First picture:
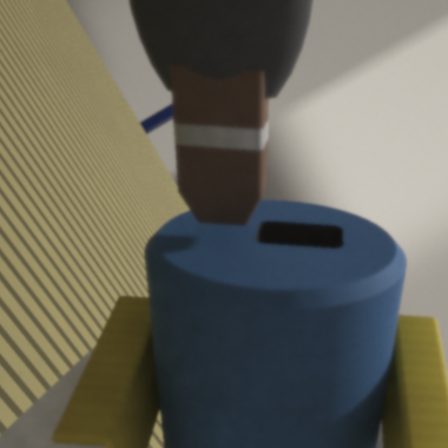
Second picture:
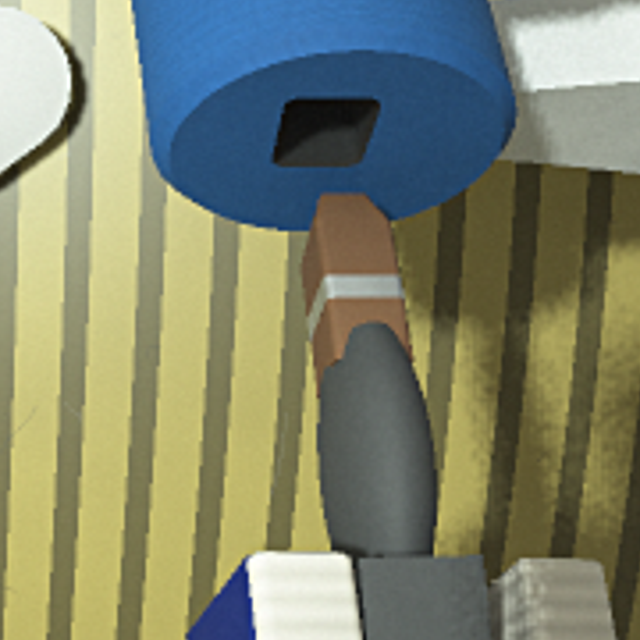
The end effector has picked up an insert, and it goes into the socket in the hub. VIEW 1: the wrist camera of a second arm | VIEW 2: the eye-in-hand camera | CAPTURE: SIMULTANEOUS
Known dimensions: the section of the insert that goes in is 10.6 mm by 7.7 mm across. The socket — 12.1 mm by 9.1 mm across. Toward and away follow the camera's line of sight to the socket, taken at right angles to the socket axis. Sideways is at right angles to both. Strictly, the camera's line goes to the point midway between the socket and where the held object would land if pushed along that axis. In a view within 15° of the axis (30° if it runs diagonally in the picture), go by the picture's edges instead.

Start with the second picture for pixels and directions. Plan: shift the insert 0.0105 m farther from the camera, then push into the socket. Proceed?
Not yet. That move goes the wrong way. Move the insert 0.0105 m closer to the camera. Then push it straight in.
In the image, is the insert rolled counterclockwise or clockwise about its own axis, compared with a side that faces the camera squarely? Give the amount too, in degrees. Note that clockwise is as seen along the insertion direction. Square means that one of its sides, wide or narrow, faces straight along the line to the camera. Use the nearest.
14.6° clockwise
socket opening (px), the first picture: (300, 234)
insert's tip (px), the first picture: (224, 218)
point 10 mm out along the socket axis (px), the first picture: (304, 161)
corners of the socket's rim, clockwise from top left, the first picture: (260, 220), (342, 225), (343, 249), (253, 243)
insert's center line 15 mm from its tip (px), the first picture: (222, 97)
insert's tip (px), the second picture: (338, 209)
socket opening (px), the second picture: (325, 133)
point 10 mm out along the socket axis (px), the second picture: (341, 226)
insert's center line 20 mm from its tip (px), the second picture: (366, 395)
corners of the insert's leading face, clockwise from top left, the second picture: (321, 192), (366, 192), (355, 224), (311, 224)
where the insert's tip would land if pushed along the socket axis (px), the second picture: (334, 188)
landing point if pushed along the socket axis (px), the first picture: (224, 235)
